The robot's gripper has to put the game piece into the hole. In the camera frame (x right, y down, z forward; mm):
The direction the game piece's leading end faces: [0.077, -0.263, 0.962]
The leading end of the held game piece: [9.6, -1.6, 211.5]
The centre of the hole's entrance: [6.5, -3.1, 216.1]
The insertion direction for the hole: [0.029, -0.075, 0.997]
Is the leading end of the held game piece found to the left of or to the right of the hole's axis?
Right

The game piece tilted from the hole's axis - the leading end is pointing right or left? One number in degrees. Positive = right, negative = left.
3

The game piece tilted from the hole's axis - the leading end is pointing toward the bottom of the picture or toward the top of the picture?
Up

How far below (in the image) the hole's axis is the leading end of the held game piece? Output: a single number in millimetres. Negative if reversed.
1
